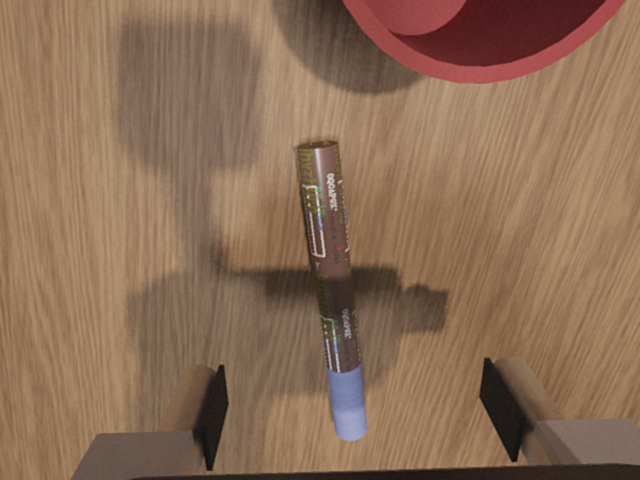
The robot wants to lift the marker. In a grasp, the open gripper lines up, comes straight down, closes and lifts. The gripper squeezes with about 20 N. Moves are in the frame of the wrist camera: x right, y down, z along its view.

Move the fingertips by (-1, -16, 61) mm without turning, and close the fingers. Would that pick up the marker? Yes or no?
Yes

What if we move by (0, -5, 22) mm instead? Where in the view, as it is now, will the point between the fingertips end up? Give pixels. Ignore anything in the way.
(349, 347)

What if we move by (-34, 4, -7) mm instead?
(235, 400)

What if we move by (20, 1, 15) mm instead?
(411, 370)

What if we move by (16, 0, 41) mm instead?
(387, 347)
